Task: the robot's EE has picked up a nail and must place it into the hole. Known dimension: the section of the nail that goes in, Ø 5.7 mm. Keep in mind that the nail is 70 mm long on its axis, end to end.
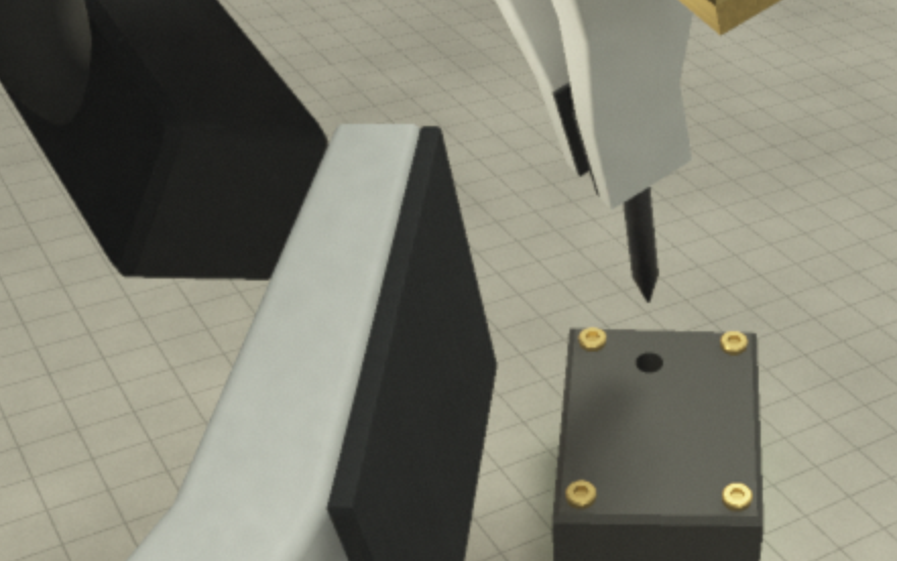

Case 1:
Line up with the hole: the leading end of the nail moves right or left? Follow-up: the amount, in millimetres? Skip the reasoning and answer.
0.5 mm right
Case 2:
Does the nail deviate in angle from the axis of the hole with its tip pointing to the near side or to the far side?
far side
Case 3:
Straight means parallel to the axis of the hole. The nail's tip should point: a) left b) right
a
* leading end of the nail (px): (648, 301)
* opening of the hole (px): (649, 362)
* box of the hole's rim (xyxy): [635, 352, 663, 373]
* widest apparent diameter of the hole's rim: 28 px
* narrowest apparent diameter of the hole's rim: 20 px
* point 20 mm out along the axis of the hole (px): (650, 298)
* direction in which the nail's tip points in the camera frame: [0.00, 0.68, 0.73]
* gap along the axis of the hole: 19.3 mm
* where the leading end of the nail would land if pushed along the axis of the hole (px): (646, 363)
